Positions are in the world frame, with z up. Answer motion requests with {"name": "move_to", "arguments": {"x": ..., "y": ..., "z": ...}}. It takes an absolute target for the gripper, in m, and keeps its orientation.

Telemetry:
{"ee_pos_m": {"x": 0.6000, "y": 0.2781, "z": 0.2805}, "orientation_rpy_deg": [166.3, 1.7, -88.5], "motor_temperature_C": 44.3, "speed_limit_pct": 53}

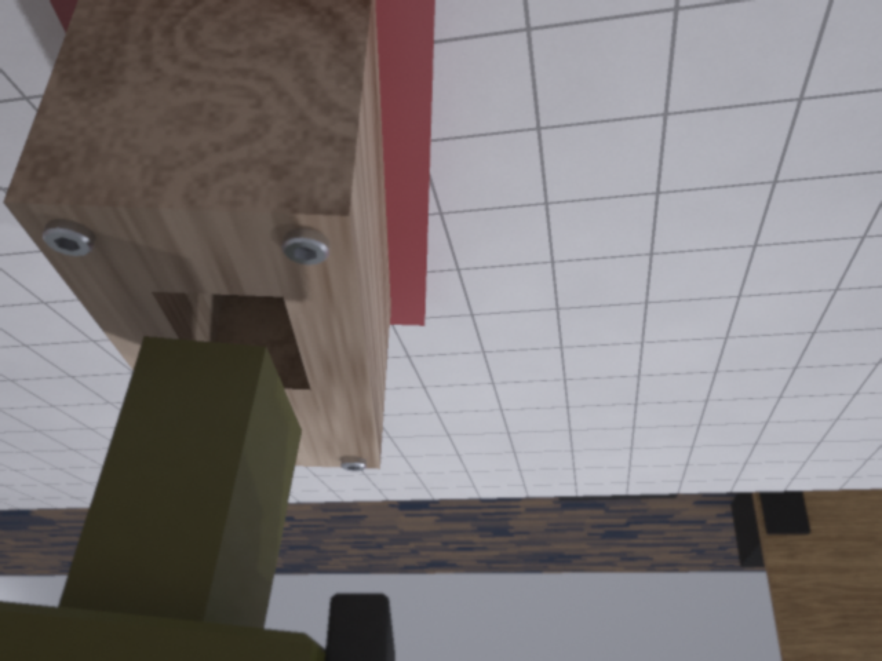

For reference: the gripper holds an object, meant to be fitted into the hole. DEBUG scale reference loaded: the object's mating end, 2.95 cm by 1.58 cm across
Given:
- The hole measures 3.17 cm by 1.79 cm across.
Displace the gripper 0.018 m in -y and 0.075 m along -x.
{"name": "move_to", "arguments": {"x": 0.5250, "y": 0.2601, "z": 0.2805}}

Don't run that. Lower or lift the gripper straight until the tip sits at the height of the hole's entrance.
{"name": "move_to", "arguments": {"x": 0.6000, "y": 0.2781, "z": 0.2718}}
